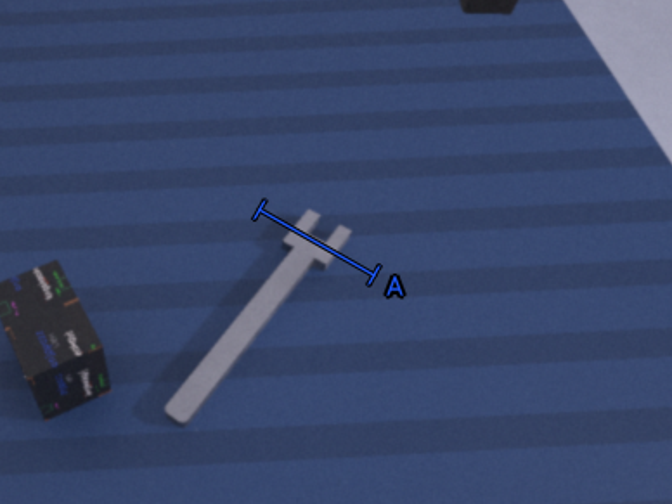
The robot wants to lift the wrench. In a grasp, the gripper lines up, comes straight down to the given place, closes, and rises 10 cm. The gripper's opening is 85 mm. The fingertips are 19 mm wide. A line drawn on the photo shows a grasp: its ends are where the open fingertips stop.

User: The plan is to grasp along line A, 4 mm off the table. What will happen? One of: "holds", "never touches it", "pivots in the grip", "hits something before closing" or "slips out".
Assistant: holds
